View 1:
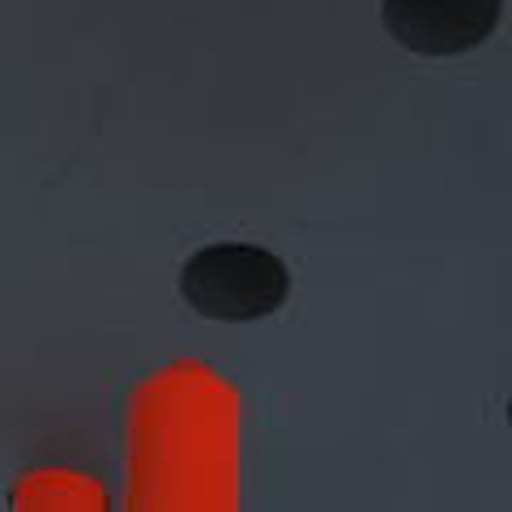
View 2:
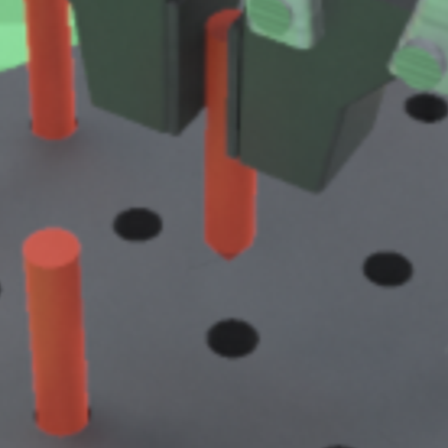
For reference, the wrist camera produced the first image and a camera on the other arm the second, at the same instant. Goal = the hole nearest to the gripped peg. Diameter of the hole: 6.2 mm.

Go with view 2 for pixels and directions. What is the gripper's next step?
Shift the gripped peg 0.7 mm to the right and 3.6 mm toward the viewer. Then slide it straight in.
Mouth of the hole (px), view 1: (234, 282)
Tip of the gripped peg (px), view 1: (187, 364)
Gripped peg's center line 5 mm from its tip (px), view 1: (183, 430)
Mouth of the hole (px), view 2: (232, 338)
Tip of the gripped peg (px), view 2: (228, 257)
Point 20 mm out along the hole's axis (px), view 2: (236, 212)
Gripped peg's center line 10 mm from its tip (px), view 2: (230, 192)
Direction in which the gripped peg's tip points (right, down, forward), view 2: [-0.03, 0.74, 0.67]
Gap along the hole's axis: 9.7 mm
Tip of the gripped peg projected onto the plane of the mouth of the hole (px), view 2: (226, 315)
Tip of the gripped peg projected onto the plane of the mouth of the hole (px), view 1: (193, 245)
